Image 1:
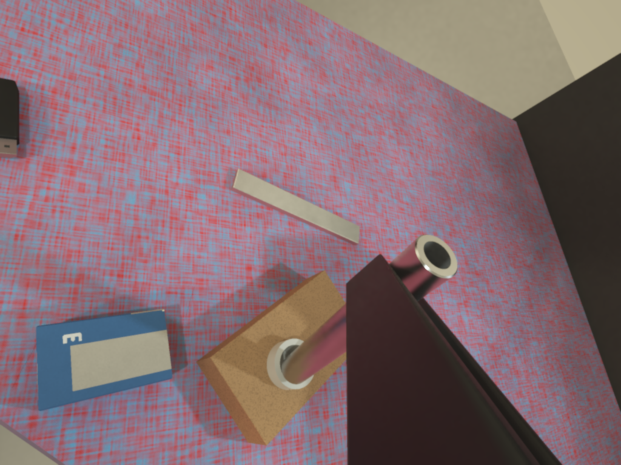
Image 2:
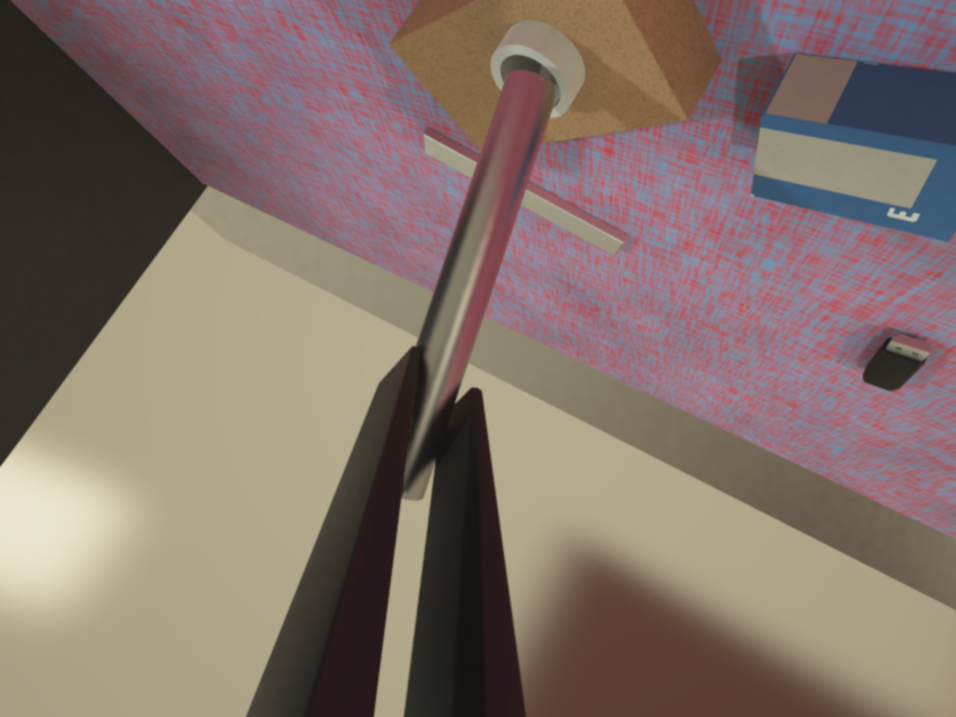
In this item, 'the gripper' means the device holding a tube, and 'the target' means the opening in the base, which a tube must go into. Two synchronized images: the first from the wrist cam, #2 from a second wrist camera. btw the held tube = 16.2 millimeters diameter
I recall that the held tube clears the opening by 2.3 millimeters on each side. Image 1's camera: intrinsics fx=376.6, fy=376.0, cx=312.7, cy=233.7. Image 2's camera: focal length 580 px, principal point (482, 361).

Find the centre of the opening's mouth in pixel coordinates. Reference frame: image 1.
(295, 363)

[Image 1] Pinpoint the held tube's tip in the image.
(295, 369)

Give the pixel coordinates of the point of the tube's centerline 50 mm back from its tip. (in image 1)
(334, 337)

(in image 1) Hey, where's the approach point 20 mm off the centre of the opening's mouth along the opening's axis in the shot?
(315, 359)

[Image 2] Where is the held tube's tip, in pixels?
(531, 86)

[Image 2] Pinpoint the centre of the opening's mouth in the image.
(529, 83)

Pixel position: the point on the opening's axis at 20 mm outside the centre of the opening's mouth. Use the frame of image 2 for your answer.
(497, 134)

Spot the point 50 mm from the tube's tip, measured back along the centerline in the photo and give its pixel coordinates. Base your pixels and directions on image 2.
(478, 246)

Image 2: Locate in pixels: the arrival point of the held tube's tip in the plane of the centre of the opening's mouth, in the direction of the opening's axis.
(537, 77)

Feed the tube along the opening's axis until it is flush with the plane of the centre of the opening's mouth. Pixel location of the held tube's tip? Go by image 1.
(291, 369)

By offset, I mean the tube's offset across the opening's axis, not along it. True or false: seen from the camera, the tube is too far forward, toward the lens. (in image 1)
True

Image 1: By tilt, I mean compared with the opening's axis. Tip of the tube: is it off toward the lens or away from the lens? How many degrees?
Away from the lens, 8°

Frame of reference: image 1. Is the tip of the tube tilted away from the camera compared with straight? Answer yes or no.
yes

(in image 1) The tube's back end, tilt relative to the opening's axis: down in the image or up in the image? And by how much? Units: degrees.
Up, 13 degrees

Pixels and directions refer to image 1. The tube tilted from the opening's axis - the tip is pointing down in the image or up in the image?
Down

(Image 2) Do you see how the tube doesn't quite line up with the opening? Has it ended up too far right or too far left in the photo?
It's ended up too far right.

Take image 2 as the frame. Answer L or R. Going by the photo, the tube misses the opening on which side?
R

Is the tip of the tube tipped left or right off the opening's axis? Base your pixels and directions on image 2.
Left

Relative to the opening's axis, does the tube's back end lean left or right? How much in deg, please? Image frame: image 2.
Right, 13 degrees
